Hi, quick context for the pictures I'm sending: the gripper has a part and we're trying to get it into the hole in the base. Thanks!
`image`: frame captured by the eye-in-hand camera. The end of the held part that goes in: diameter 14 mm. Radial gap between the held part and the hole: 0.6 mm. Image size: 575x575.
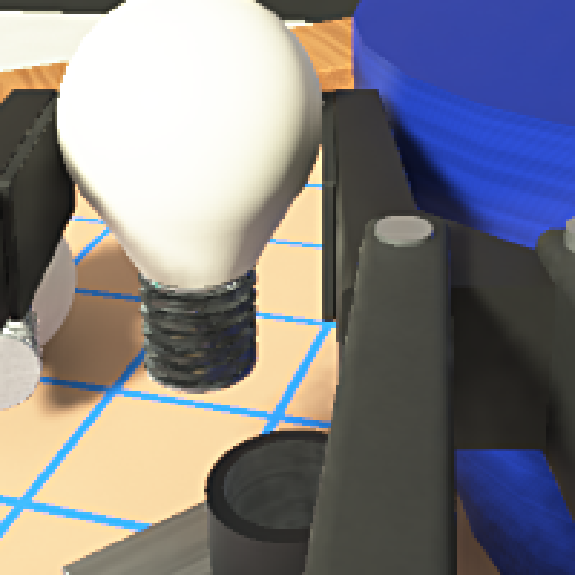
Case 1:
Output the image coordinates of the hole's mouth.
[291, 482]

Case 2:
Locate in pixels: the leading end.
[201, 362]

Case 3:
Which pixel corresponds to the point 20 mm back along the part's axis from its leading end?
[195, 210]

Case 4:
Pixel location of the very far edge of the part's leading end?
[200, 333]

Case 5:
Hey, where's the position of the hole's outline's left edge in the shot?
[223, 488]

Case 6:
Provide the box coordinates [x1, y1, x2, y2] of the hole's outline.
[224, 440, 358, 529]

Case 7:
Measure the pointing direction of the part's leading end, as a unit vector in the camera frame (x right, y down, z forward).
[0.00, 0.95, 0.30]

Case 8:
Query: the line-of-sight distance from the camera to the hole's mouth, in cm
14.0 cm

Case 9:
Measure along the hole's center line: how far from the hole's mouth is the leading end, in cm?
0.9 cm

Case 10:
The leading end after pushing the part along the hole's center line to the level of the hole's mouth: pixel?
[205, 423]

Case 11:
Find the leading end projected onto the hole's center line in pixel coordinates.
[287, 417]

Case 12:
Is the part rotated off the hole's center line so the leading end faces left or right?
left

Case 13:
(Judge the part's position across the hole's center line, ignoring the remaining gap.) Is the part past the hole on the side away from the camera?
Yes

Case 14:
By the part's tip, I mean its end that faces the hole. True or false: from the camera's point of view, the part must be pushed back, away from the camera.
False

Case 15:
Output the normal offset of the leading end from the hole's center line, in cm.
1.6
